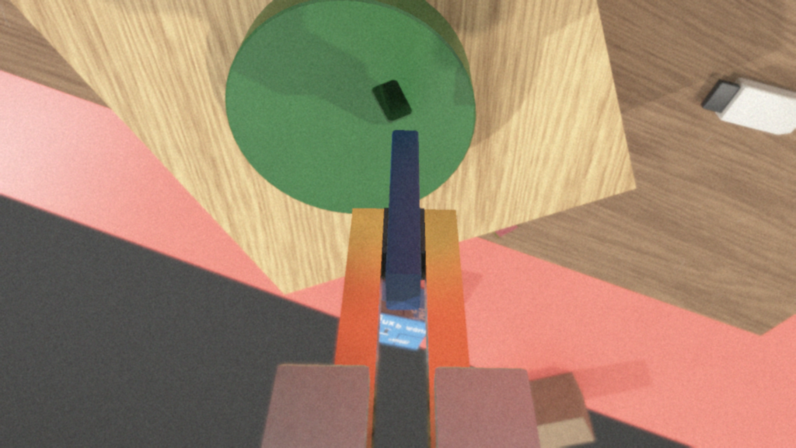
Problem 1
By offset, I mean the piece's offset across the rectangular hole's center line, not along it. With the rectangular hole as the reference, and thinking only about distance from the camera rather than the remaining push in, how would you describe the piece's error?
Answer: Further from the camera than the target
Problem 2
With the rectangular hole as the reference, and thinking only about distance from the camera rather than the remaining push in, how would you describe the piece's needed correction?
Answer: Closer to the camera
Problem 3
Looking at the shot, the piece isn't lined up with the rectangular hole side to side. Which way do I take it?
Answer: Left
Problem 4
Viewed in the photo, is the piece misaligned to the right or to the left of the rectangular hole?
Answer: Right
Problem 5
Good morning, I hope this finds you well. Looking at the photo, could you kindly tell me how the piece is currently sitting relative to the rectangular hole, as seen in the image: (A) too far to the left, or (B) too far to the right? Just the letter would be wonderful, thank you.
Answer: B
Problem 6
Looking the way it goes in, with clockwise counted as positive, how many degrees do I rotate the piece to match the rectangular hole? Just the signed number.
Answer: -25
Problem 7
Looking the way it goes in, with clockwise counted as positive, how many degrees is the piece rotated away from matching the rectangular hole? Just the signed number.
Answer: +25
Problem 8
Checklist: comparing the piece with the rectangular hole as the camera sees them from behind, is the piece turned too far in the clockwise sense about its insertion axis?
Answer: Yes
